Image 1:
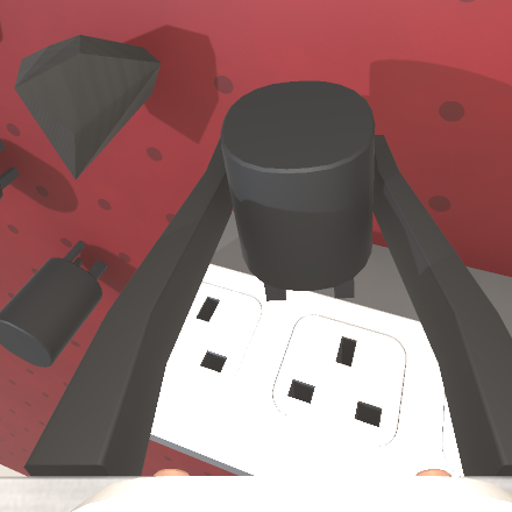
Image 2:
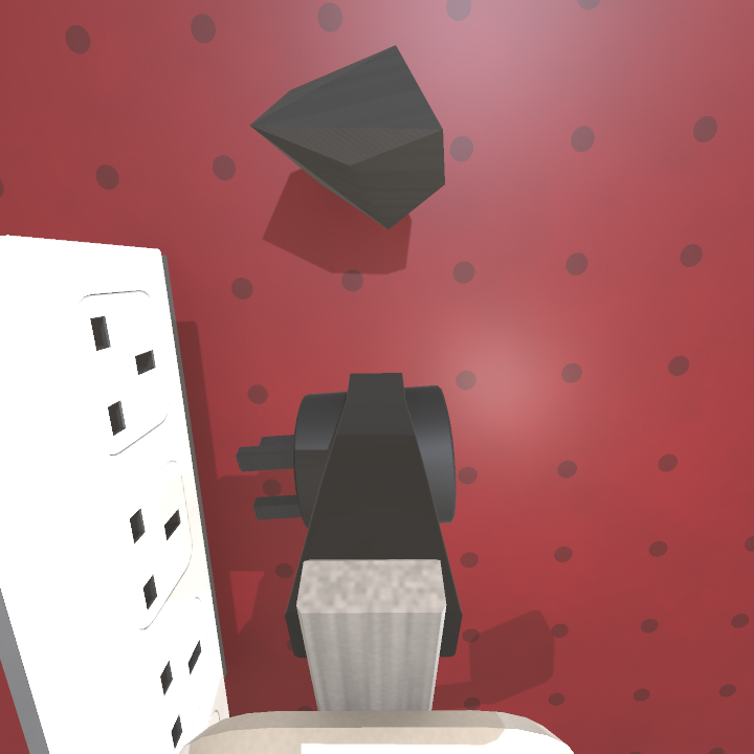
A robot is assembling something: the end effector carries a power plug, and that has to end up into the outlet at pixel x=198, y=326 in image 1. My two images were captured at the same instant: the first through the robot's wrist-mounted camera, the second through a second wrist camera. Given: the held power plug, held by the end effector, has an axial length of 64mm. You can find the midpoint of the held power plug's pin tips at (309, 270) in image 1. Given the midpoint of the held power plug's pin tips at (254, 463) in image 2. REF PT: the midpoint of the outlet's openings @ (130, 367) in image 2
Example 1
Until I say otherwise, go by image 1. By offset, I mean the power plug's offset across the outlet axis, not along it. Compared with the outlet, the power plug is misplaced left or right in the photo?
Right
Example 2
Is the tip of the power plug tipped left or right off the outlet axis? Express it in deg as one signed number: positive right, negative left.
2.6
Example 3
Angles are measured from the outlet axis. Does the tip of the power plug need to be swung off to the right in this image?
No.
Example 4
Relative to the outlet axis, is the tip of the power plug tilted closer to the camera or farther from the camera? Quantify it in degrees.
closer, 1.2 degrees
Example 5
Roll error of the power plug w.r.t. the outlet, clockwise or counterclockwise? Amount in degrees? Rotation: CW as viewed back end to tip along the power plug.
counterclockwise, 17.7 degrees
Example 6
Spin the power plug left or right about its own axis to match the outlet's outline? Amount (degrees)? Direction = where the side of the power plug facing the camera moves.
left, 17.7 degrees
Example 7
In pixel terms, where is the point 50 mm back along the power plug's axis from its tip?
(300, 157)
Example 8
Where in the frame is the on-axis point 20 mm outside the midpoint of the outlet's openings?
(190, 293)
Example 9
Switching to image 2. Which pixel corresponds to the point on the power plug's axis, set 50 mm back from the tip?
(403, 454)
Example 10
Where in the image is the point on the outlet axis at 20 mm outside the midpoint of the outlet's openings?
(203, 366)
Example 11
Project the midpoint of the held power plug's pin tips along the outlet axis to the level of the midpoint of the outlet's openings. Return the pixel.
(179, 465)
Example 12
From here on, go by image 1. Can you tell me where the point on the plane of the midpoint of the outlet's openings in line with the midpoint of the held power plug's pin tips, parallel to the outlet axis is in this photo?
(310, 314)
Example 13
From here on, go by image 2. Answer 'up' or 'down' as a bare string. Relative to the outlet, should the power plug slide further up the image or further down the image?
up
